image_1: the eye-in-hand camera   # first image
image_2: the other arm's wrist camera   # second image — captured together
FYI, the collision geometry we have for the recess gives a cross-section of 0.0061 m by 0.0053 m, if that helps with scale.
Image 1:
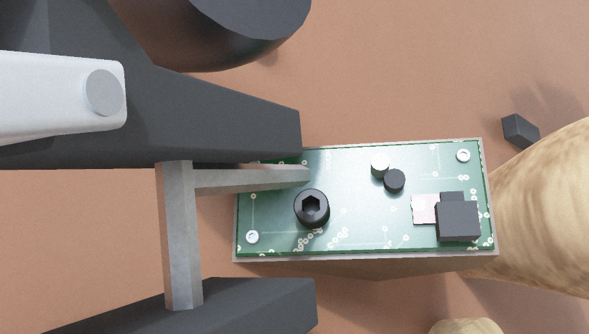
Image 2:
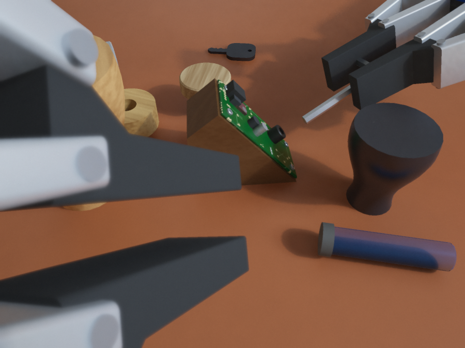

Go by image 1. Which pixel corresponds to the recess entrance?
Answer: (310, 205)
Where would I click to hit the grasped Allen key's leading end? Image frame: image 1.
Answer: (302, 175)
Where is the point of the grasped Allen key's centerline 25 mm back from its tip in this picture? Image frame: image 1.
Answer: (260, 177)
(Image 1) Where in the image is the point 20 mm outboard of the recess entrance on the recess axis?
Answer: (303, 183)
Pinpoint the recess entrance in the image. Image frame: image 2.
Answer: (281, 130)
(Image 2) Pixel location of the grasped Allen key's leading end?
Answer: (304, 120)
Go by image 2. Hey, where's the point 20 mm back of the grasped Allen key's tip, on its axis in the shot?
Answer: (330, 103)
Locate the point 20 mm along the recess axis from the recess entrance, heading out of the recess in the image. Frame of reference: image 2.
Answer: (307, 114)
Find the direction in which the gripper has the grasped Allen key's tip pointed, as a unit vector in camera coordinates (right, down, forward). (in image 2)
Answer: [-0.83, 0.55, 0.02]
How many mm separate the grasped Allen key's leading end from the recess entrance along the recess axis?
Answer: 16.5 mm
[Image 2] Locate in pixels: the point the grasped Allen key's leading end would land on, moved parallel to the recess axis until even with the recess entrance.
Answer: (282, 134)
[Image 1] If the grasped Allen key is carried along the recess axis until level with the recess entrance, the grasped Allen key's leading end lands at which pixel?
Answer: (308, 194)
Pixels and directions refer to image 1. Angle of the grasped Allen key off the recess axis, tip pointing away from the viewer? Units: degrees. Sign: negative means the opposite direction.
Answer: 13.8
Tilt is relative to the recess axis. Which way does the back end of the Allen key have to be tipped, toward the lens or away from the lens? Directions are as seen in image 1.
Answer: Away from the lens
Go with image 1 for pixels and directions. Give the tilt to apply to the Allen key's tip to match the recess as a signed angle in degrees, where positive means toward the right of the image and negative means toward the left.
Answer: -20.1°
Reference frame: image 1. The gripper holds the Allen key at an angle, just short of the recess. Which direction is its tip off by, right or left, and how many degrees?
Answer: Right, 20.1 degrees
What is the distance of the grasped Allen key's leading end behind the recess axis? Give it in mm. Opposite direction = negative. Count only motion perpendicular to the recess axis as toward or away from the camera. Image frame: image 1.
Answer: 3.3
